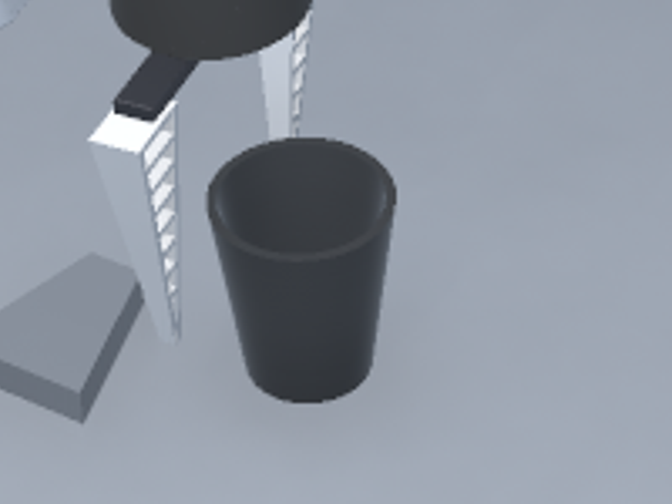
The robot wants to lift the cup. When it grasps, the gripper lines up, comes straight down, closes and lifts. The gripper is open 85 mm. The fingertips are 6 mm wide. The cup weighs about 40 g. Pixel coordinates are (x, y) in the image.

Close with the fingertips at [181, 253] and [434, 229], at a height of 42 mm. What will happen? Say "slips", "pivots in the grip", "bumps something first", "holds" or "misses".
holds
